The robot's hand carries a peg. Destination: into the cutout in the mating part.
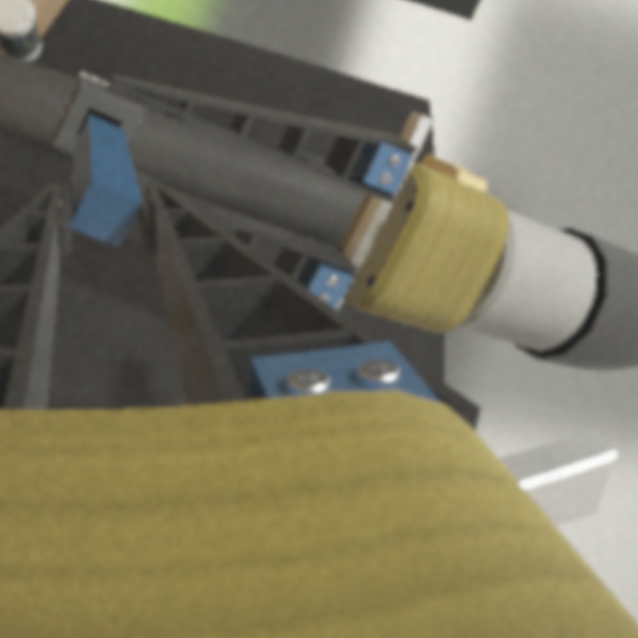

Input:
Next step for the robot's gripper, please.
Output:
It's lined up and straight, so slide it straight in.

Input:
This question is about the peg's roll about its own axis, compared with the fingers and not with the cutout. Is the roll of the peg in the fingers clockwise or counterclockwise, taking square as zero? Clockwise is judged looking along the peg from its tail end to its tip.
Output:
clockwise

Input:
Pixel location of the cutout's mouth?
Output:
(98, 130)

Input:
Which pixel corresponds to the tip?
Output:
(99, 139)

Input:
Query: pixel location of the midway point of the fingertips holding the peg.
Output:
(104, 197)

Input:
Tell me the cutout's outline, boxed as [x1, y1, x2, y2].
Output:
[73, 106, 123, 154]

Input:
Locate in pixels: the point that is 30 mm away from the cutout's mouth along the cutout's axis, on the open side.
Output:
(99, 150)

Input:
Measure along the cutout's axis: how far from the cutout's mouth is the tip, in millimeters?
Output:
Can't tell exactly from nearly end-on: about 2 to 29 mm. A side view would help.

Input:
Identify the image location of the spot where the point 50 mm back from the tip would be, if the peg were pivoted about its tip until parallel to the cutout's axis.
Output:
(102, 179)

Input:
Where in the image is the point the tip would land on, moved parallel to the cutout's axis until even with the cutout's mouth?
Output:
(98, 130)
